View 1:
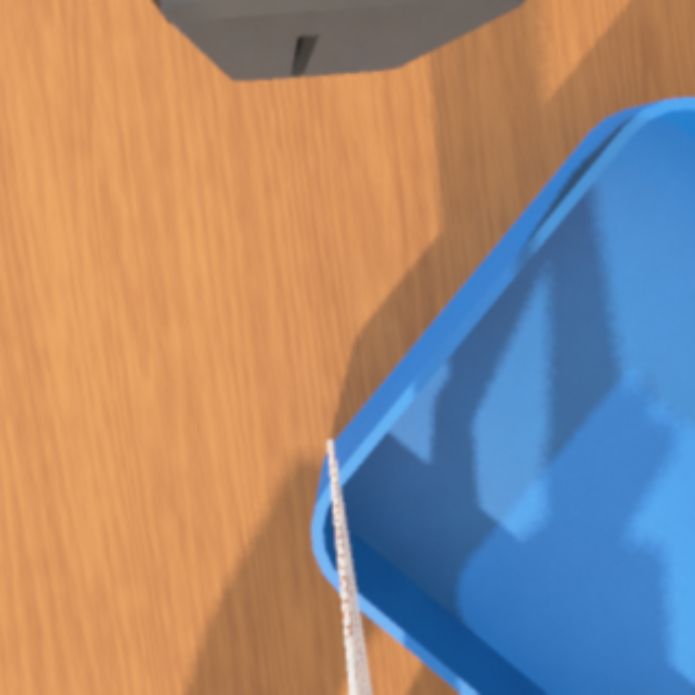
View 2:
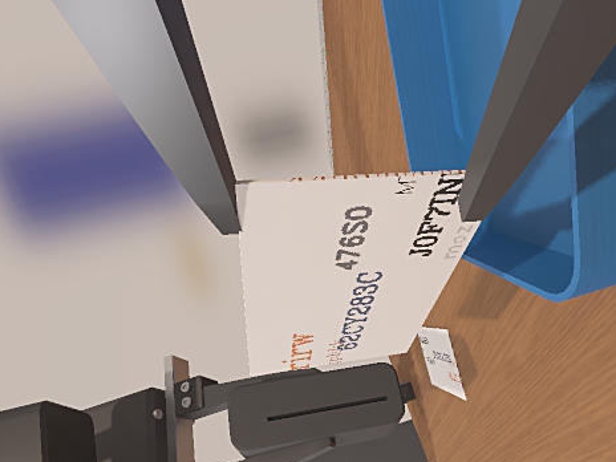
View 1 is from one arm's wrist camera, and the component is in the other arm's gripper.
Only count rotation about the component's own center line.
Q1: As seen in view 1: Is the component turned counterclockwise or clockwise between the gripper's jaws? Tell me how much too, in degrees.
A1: Clockwise, 8°
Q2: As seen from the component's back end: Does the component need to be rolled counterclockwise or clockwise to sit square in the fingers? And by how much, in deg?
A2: Clockwise, 8°
